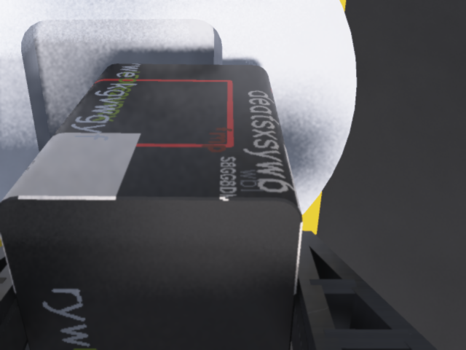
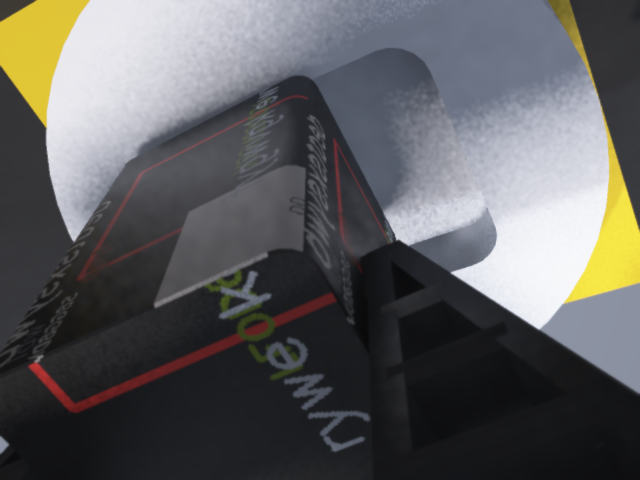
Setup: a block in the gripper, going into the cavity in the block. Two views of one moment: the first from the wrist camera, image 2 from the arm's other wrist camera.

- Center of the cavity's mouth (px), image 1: (130, 114)
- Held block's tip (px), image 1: (188, 140)
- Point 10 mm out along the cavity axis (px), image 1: (129, 128)
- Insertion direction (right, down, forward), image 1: [-0.17, -0.46, 0.87]
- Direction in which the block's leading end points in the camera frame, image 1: [-0.01, -0.47, 0.88]
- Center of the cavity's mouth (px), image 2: (347, 197)
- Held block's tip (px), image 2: (263, 209)
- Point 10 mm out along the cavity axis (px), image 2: (341, 222)
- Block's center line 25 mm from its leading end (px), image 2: (253, 272)
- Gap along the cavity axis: 5 mm
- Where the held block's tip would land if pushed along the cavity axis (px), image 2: (268, 197)
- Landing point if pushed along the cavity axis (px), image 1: (186, 133)
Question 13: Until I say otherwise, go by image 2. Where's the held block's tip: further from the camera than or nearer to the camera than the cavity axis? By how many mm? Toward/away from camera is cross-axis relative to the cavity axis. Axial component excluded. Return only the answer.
6 mm further
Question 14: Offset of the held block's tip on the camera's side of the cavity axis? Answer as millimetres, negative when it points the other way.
-6
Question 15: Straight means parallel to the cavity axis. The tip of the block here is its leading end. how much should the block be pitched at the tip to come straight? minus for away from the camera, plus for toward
+6.8°
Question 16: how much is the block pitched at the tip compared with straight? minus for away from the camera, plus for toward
-6.8°
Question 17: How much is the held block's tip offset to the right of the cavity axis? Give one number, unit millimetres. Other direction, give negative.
-16
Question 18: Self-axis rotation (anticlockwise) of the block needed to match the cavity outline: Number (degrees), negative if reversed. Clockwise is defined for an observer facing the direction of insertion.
-0.7
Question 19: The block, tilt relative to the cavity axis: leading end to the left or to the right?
Left
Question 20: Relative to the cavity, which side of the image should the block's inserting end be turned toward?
Right
